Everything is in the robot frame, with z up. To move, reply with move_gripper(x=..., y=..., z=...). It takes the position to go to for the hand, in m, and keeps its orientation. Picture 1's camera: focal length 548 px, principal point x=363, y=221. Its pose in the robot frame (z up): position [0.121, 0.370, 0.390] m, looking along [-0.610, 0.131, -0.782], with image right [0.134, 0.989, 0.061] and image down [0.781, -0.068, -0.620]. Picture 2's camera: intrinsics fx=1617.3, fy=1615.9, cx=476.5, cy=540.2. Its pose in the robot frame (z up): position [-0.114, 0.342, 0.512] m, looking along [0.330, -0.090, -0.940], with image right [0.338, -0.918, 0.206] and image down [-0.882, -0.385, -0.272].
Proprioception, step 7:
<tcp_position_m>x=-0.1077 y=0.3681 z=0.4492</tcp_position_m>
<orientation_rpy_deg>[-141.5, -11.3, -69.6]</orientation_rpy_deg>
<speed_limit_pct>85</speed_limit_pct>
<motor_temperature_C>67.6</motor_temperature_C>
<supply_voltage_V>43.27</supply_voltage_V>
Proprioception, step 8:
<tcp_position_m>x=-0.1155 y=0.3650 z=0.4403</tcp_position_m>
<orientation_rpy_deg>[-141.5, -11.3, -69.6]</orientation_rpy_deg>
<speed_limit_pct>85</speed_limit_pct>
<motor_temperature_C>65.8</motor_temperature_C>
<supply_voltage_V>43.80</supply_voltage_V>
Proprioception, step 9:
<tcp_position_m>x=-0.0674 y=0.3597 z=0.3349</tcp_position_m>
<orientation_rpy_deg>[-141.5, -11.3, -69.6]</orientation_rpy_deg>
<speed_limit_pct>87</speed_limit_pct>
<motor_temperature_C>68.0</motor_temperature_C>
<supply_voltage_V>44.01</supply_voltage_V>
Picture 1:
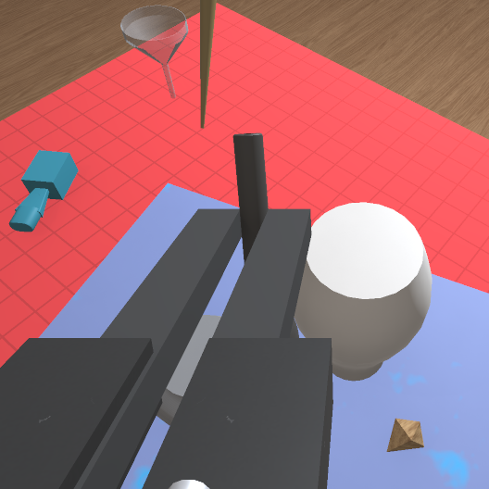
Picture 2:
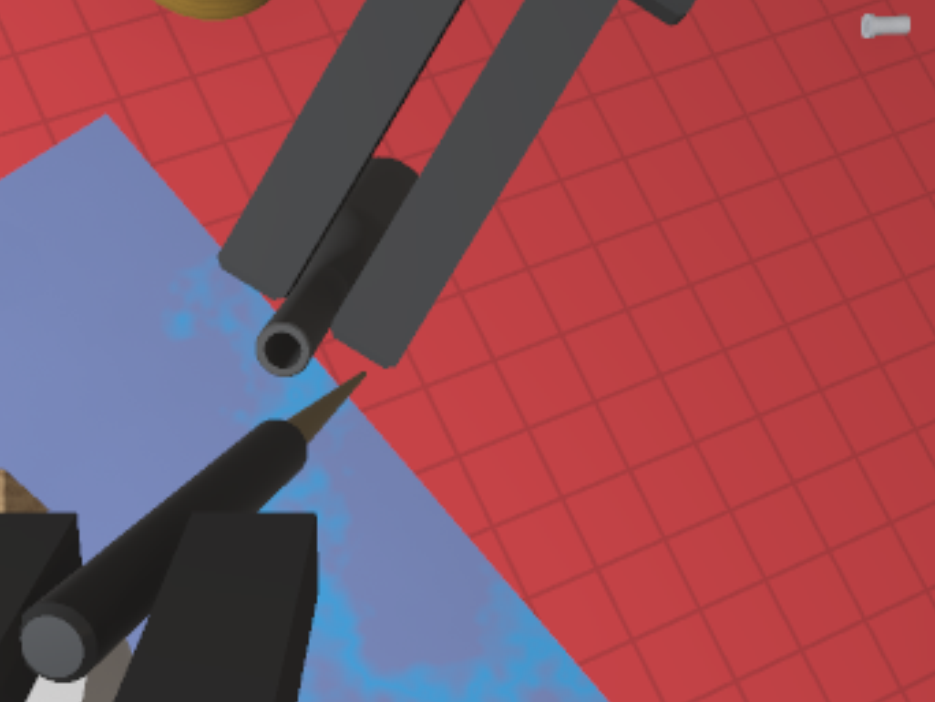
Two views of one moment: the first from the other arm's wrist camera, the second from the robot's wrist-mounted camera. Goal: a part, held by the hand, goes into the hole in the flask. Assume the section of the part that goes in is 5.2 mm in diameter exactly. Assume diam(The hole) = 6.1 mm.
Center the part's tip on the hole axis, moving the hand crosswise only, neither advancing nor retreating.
move_gripper(x=-0.0692, y=0.3732, z=0.3334)
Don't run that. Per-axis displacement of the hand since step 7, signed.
x=0.0403 y=-0.0084 z=-0.1143
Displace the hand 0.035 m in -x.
move_gripper(x=-0.1024, y=0.3597, z=0.3349)
